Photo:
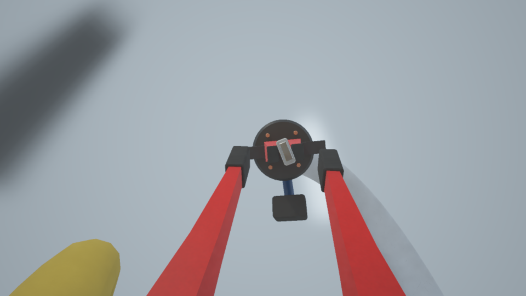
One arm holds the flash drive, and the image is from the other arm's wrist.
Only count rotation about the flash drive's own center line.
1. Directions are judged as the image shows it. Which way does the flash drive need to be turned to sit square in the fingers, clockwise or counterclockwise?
clockwise

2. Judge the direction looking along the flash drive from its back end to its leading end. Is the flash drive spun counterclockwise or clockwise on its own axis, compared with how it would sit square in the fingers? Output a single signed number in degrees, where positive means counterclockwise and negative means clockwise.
-17

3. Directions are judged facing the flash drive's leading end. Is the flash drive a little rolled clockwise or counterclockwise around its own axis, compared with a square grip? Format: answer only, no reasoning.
counterclockwise

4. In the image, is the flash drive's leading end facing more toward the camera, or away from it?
toward
